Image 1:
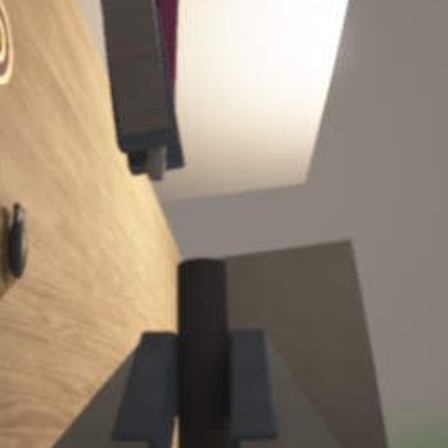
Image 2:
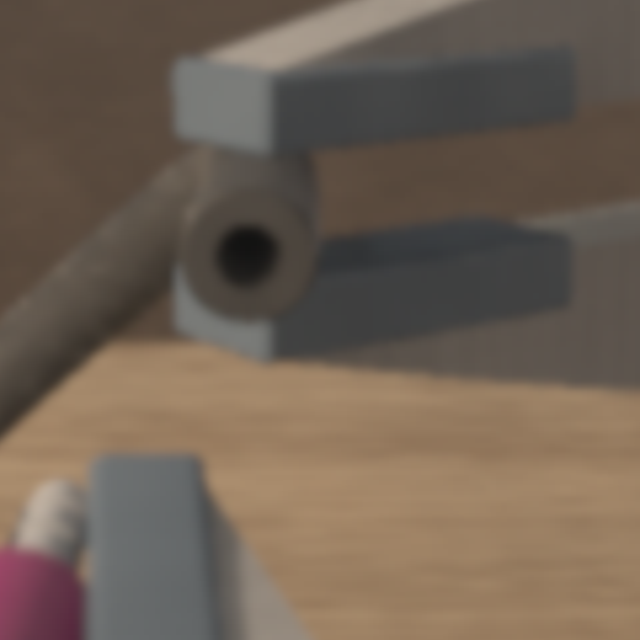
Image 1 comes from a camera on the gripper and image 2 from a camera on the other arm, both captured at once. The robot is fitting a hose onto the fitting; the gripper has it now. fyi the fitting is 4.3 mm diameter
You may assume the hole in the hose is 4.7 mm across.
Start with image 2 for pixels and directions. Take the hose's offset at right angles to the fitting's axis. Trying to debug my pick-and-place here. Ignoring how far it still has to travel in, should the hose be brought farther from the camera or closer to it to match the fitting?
Farther
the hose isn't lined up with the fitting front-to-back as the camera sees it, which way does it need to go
back, away from the camera
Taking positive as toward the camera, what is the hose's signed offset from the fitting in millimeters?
+12.8 mm
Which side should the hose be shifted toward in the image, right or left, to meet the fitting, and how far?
Left, 6.6 mm
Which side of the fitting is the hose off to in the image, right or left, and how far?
Right, 6.6 mm
